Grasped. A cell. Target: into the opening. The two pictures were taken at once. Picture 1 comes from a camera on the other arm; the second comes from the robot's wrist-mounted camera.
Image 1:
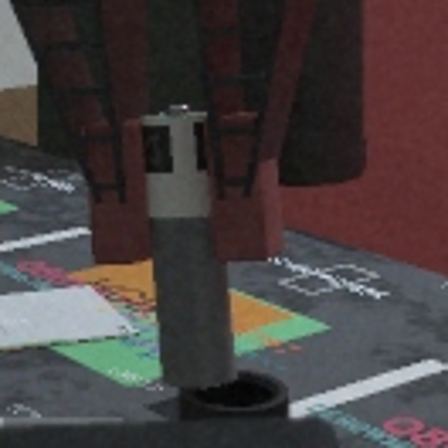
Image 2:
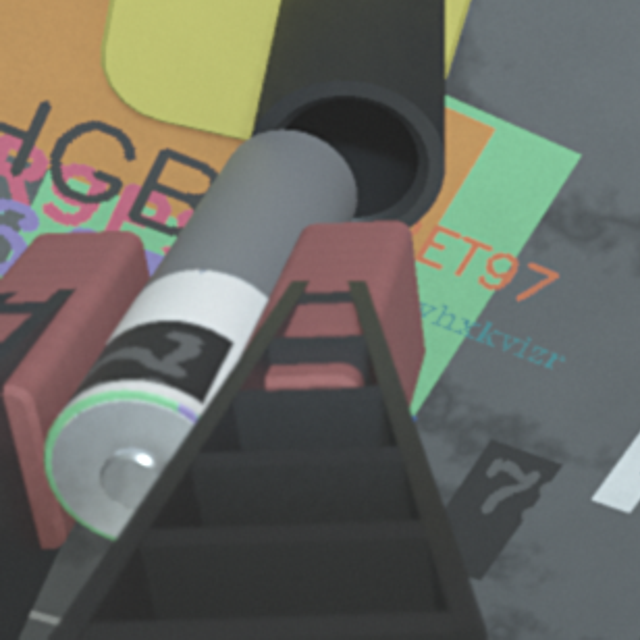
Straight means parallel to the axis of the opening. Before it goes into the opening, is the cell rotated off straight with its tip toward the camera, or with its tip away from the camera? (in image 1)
It's rotated with its tip toward the camera.

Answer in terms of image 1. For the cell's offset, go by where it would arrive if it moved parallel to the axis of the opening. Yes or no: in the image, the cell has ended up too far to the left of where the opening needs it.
Yes

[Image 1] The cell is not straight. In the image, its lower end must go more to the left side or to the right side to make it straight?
left

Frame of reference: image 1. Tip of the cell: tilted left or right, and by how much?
Right by 4.4°

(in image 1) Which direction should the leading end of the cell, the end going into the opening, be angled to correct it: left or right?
left
